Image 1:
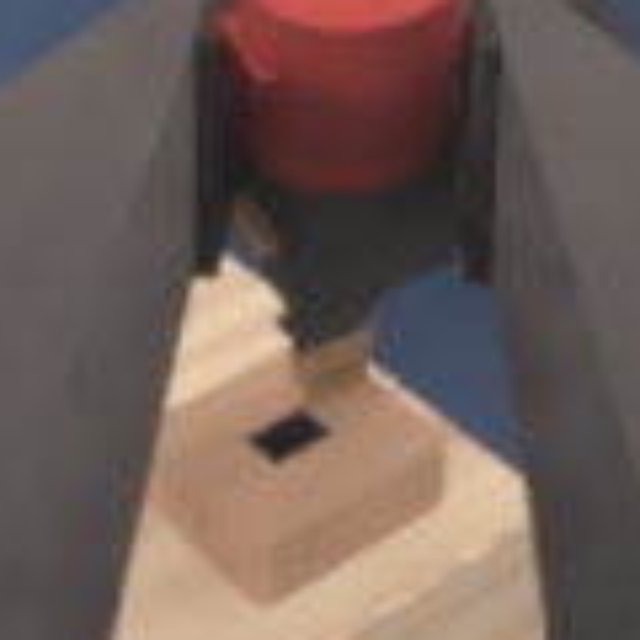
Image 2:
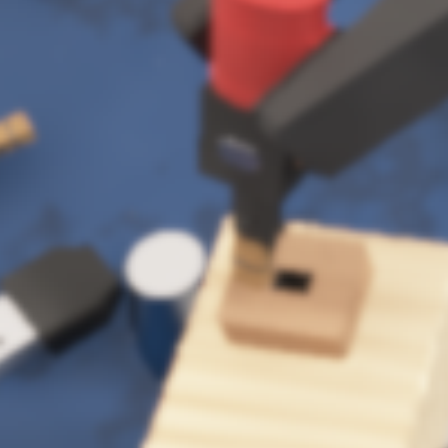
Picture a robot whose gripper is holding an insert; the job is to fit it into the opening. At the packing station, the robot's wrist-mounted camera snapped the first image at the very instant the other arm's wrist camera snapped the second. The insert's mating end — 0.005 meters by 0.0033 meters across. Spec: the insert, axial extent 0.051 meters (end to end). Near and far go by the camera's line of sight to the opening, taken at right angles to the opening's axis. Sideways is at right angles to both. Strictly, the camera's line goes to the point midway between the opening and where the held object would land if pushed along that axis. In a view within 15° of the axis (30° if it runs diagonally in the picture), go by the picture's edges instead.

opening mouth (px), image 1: (289,435)
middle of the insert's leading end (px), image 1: (328,379)
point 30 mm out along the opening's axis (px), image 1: (279,106)
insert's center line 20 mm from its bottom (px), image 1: (338,239)
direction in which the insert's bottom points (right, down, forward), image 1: [0.04, 0.63, 0.77]
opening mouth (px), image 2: (292,281)
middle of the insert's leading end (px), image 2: (251,279)
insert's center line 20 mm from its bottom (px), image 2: (258,171)
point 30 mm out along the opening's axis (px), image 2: (244,154)
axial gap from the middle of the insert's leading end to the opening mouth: 1.6 mm
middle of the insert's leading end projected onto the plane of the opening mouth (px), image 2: (253,285)
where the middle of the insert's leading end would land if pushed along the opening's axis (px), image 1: (328,395)
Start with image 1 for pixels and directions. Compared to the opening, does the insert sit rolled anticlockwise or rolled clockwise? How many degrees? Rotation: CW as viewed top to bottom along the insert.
Can't tell exactly from this view: somewhere between 31.0 degrees clockwise and 3.0 degrees clockwise. A closer look or another angle would help.
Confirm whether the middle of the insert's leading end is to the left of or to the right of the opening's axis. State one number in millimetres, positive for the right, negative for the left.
3.1
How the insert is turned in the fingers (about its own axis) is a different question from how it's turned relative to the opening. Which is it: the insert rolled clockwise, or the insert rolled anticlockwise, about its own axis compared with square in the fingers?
anticlockwise
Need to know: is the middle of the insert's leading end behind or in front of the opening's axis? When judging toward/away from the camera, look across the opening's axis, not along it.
behind
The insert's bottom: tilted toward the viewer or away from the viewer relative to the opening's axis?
away
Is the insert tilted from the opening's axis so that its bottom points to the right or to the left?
left
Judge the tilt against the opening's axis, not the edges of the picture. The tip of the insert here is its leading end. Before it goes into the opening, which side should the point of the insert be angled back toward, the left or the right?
It should be angled back toward the right.
